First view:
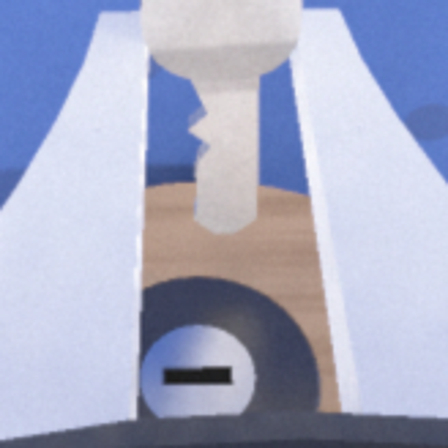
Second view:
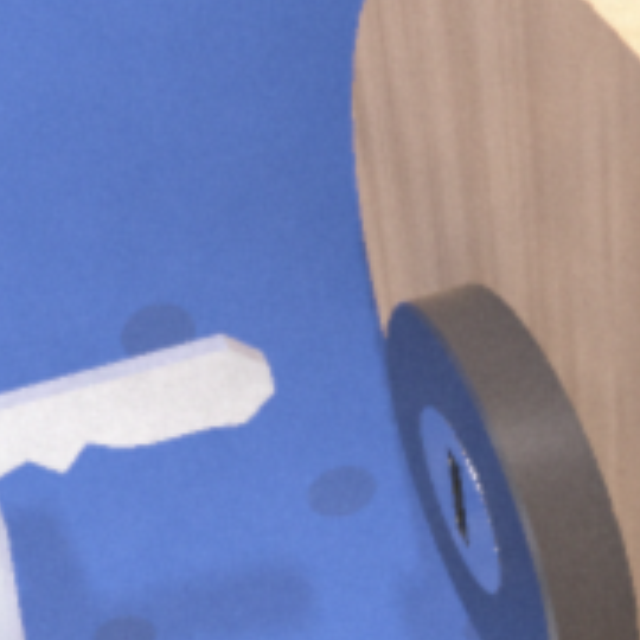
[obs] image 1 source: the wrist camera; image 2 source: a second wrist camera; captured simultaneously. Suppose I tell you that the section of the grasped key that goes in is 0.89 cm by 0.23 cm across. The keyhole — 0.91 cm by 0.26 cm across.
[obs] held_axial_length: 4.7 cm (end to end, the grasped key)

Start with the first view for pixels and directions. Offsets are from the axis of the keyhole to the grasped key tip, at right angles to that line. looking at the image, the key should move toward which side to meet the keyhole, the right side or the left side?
the left side
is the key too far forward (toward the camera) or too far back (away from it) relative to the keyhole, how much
too far back, 16 mm
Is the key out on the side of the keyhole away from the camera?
Yes
